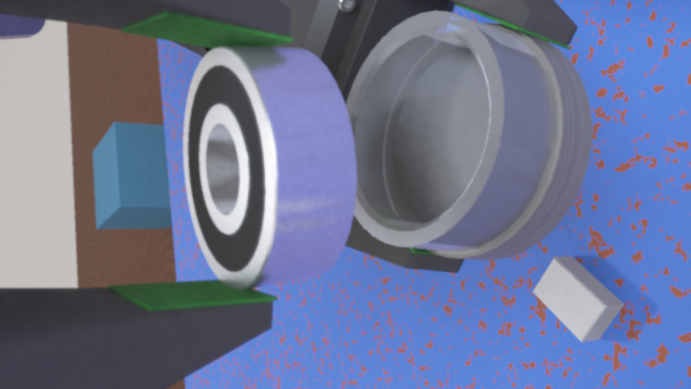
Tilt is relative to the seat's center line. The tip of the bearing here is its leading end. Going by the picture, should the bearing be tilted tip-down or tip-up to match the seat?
tip-down

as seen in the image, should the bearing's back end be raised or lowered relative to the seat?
it should be raised.

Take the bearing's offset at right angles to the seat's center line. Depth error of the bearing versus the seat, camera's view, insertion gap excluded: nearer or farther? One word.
nearer

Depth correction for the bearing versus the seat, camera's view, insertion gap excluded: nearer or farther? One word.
farther

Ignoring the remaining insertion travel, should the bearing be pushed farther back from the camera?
Yes.

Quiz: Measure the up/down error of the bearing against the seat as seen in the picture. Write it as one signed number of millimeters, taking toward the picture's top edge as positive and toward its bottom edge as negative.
-11.0 mm

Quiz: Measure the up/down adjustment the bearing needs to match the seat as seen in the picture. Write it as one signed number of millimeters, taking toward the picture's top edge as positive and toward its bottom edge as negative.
+11.0 mm

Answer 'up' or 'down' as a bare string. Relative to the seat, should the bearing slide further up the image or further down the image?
up

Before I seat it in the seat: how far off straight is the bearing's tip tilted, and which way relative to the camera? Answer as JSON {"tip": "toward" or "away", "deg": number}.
{"tip": "toward", "deg": 3}
